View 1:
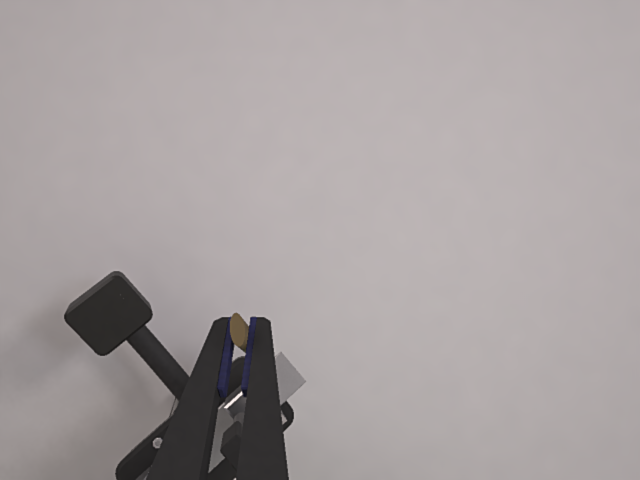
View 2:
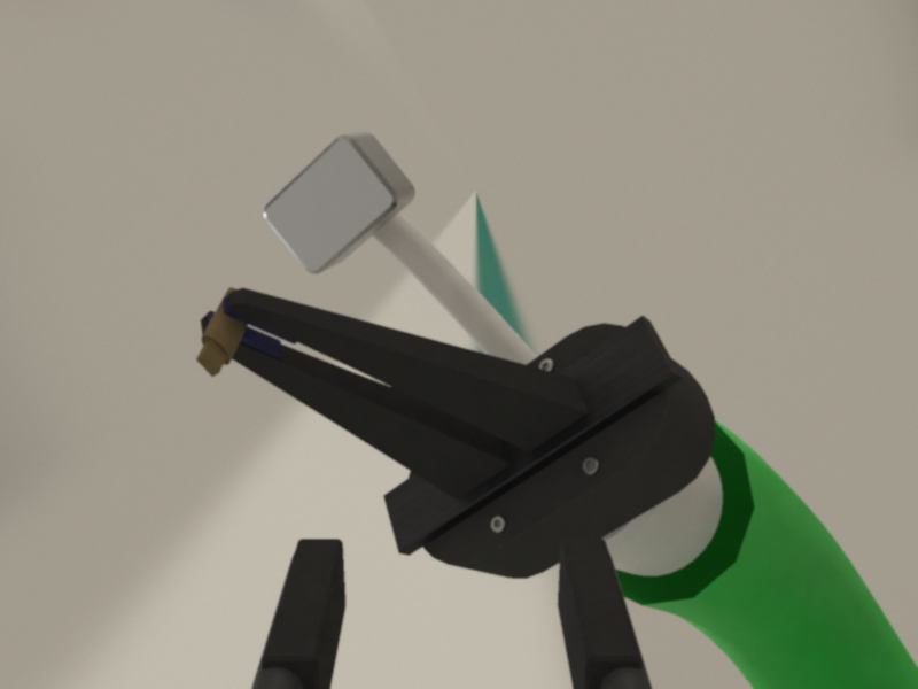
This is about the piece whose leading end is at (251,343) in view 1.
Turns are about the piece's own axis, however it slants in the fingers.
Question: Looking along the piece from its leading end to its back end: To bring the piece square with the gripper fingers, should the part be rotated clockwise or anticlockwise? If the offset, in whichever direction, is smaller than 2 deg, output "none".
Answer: anticlockwise

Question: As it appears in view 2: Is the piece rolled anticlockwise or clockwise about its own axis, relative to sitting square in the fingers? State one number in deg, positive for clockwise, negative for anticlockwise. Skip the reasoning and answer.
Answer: 9

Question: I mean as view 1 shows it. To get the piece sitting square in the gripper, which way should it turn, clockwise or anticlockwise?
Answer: clockwise
